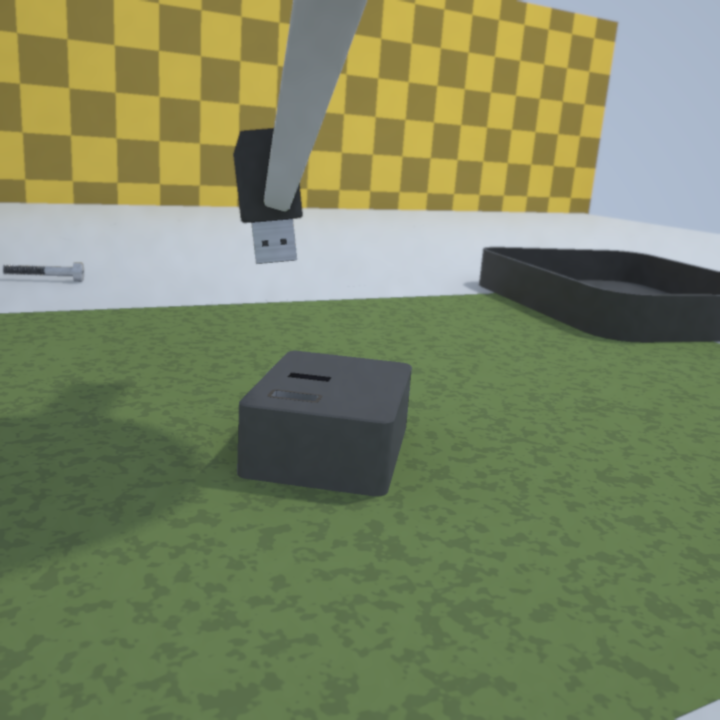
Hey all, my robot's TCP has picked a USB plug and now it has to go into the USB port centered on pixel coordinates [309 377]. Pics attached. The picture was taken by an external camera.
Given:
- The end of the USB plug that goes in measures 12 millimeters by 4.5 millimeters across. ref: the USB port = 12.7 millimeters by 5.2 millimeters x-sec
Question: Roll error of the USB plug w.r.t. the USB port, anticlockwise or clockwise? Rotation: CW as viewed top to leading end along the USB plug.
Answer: anticlockwise
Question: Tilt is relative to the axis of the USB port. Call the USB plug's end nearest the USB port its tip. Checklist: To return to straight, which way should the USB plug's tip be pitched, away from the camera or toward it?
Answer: The tip should be pitched 8° away from the camera.
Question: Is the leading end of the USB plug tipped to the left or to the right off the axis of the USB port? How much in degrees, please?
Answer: right, 9°
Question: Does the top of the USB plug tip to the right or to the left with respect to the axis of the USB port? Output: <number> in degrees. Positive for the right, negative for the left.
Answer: -9
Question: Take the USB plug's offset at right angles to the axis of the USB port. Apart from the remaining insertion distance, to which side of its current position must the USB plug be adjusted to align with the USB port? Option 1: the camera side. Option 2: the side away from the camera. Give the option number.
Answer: 1
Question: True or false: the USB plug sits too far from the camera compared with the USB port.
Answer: True
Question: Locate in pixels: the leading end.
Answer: (276, 262)
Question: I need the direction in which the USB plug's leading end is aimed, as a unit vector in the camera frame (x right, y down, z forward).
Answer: [0.09, 0.98, 0.16]
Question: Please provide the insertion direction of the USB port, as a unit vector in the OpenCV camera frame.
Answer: [-0.07, 0.96, 0.28]
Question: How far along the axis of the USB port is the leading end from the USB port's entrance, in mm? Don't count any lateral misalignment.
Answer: 32.8 mm
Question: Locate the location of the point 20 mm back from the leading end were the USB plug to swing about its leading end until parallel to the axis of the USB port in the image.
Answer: (279, 192)
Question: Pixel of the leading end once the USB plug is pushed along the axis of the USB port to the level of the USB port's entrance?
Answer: (272, 369)
